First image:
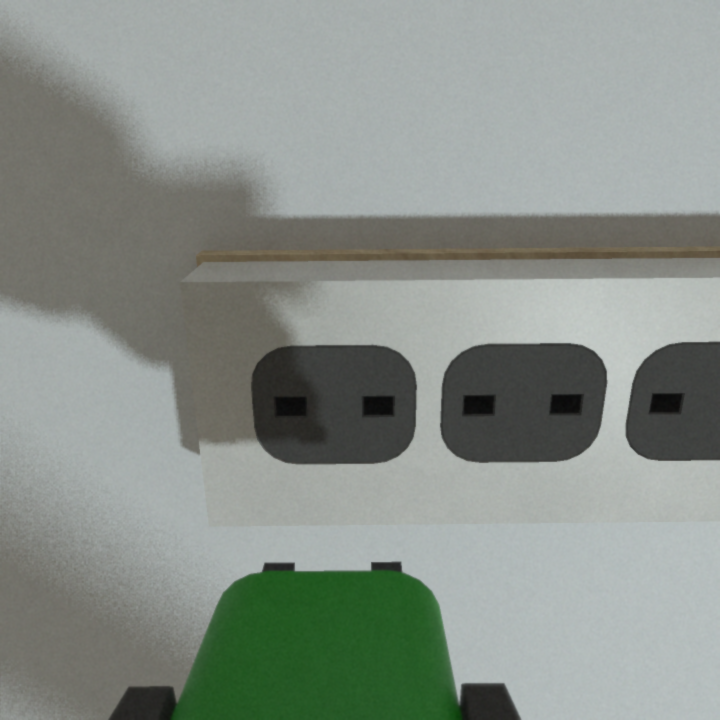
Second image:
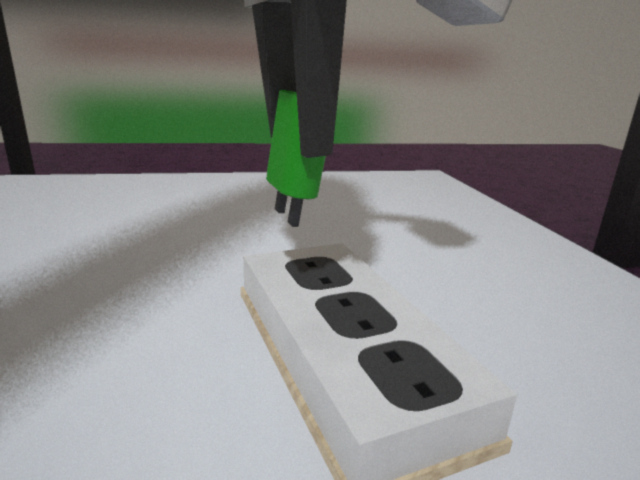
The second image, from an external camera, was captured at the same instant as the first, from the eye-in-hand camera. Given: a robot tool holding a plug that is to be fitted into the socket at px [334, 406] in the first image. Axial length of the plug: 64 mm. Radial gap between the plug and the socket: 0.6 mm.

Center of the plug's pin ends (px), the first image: [333, 569]
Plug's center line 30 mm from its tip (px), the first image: [323, 672]
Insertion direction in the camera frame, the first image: [-0.01, -0.36, 0.93]
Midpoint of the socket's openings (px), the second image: [318, 272]
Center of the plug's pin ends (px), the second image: [285, 218]
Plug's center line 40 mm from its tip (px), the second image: [298, 143]
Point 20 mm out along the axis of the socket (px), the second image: [319, 240]
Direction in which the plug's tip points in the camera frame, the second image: [-0.19, 0.93, 0.31]
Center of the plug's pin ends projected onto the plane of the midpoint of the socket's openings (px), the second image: [285, 277]
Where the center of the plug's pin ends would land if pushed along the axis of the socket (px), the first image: [339, 477]
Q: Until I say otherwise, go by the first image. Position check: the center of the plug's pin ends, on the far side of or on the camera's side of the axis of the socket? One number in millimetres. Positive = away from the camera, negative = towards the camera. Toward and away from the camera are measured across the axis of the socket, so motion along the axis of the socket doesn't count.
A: +20.3
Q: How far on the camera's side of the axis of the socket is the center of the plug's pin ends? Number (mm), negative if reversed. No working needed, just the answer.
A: -20.3
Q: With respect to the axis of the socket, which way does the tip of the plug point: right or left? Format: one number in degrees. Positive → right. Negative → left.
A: +1
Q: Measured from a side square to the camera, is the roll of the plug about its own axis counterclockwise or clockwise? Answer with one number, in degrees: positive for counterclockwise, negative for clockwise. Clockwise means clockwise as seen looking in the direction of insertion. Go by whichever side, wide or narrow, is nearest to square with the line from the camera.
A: +6
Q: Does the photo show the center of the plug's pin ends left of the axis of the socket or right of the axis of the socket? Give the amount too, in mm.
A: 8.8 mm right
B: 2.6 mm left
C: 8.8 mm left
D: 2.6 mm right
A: D
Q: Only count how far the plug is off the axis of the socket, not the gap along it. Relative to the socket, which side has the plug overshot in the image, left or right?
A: Right
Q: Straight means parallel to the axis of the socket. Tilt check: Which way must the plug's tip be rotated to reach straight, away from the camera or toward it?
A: The tip must be rotated 9° toward the camera.
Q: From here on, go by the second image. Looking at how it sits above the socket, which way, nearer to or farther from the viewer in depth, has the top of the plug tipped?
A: Away from the viewer
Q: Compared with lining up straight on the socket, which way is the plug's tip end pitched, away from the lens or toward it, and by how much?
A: Toward the lens, 4°
